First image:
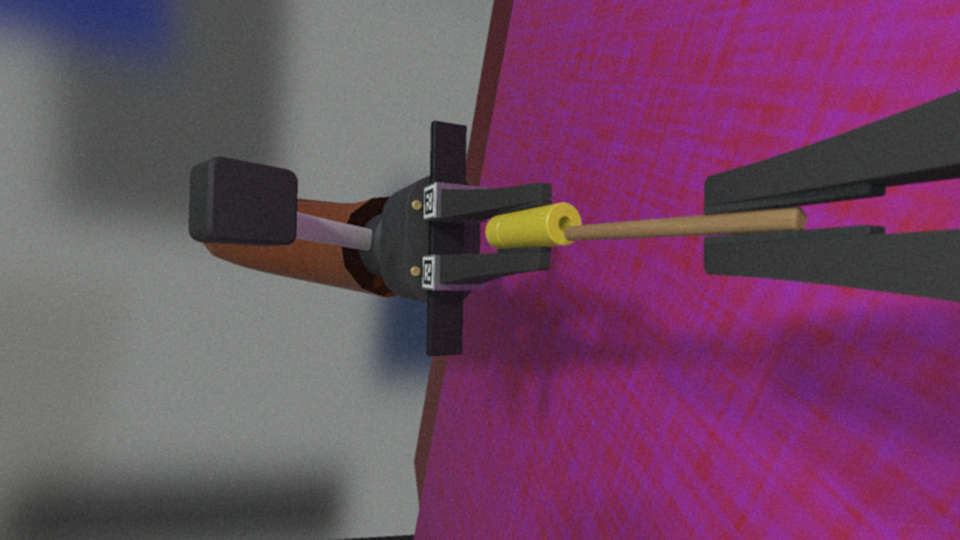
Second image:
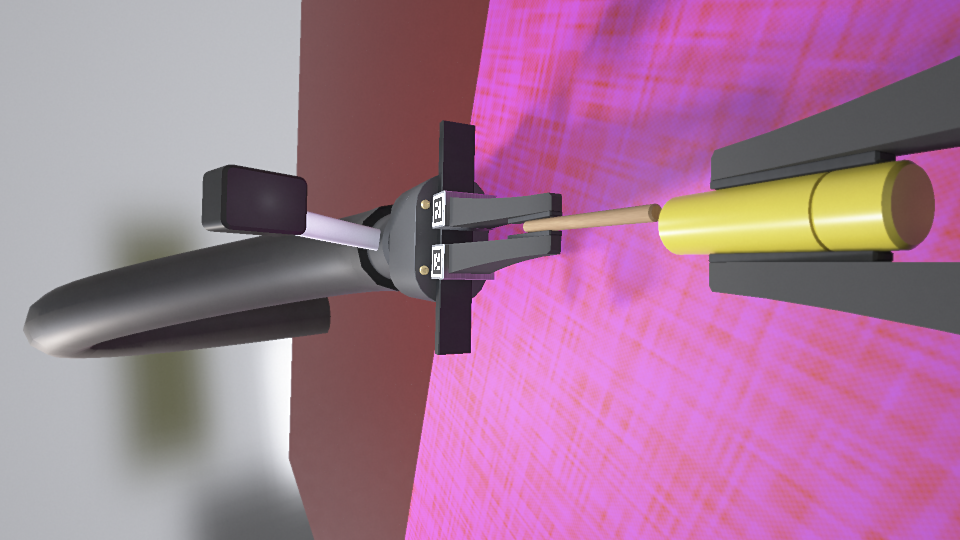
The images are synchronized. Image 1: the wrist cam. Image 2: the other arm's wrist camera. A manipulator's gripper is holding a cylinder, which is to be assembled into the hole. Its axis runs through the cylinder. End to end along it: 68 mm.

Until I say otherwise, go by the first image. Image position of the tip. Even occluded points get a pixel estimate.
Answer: (568, 233)
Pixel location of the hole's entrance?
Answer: (564, 224)
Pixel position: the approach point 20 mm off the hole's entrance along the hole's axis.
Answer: (606, 218)
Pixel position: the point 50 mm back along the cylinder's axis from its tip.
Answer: (711, 224)
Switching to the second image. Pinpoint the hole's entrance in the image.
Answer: (679, 225)
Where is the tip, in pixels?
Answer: (657, 212)
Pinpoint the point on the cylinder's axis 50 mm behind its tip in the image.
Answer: (552, 224)
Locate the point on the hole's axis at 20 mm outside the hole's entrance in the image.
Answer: (622, 230)
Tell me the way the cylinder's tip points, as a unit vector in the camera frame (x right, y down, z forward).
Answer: [0.37, 0.03, -0.93]
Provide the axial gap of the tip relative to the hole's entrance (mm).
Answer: 5 mm
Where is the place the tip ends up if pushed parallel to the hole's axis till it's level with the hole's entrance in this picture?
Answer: (673, 210)
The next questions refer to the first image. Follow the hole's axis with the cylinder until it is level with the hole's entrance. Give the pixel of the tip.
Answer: (559, 234)
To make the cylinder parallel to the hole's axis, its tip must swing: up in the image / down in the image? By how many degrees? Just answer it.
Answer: down, 1°
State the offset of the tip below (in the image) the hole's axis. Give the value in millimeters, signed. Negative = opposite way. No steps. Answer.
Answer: 3
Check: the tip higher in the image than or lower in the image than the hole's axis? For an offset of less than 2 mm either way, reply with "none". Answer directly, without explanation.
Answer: lower
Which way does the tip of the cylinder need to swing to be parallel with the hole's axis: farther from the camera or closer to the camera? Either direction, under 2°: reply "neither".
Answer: neither
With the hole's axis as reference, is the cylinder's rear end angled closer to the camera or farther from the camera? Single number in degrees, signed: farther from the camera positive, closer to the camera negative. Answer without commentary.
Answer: 2
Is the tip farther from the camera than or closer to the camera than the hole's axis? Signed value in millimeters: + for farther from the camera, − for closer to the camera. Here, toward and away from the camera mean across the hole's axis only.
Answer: -3
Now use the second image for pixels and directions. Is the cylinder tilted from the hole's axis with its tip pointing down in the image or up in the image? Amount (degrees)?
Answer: down, 1°
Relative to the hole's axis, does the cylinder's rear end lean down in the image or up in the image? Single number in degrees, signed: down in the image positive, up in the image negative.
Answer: -1
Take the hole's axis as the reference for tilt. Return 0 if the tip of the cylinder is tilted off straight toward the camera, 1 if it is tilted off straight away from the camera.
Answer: 0
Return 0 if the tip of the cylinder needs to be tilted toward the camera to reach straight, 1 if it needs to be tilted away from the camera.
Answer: 1
